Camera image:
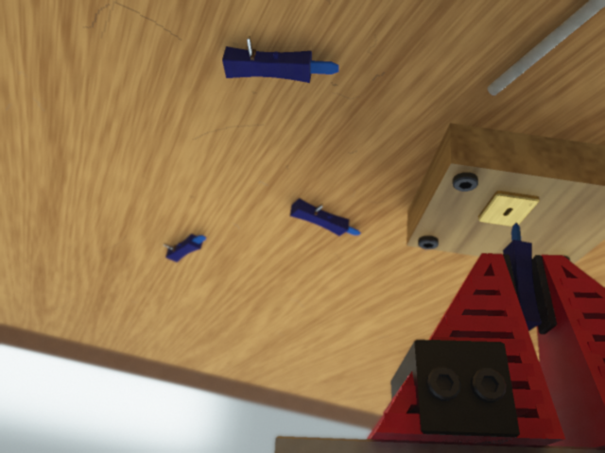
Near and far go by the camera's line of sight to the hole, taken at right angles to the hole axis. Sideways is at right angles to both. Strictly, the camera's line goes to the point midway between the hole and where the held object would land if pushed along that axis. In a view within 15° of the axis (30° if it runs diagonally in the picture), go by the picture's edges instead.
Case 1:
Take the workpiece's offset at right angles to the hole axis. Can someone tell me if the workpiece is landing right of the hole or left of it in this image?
It's landing right of it.
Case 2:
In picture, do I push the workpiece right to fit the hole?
No
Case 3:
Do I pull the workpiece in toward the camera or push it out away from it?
Push it out away from the camera, 6.5 mm.
